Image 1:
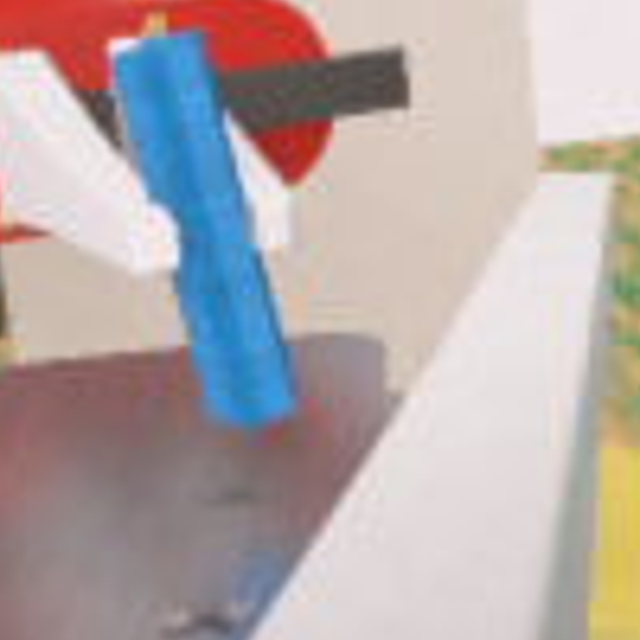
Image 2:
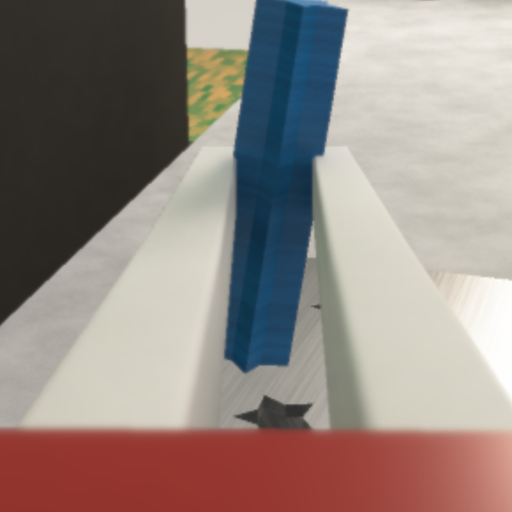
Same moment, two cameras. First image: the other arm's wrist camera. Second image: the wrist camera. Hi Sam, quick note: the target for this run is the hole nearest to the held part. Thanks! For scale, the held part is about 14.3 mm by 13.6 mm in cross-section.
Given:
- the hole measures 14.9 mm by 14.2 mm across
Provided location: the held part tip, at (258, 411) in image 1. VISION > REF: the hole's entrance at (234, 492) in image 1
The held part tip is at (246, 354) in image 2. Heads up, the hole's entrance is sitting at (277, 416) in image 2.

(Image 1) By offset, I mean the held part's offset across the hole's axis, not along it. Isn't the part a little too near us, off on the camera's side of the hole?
No
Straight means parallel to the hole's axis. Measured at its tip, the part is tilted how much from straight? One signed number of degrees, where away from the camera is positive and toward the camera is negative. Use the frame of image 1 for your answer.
+5°
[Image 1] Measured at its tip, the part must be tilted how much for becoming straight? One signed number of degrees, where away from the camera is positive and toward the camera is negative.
-5°
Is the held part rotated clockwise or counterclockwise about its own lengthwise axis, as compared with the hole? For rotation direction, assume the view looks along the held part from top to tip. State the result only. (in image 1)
Counterclockwise
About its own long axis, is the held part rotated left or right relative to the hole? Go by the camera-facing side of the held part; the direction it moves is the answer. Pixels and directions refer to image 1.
Right
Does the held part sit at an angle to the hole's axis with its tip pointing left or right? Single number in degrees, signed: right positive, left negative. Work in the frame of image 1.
8
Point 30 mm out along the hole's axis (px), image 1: (211, 306)
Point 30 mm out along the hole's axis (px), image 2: (277, 254)
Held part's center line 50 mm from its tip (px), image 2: (292, 63)
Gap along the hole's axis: 12 mm
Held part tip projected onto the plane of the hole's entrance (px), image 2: (246, 417)
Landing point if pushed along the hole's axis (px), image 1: (267, 484)
